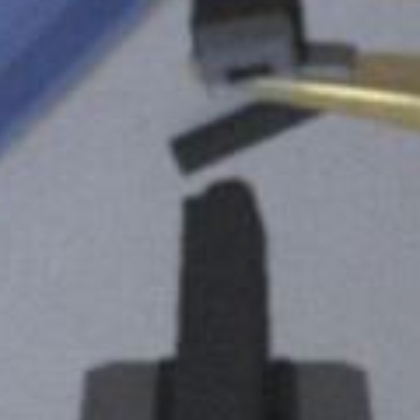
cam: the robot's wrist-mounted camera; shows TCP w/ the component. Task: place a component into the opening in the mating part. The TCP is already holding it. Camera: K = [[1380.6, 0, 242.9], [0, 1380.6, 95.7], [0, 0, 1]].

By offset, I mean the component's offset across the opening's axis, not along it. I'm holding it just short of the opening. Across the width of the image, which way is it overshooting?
To the left.
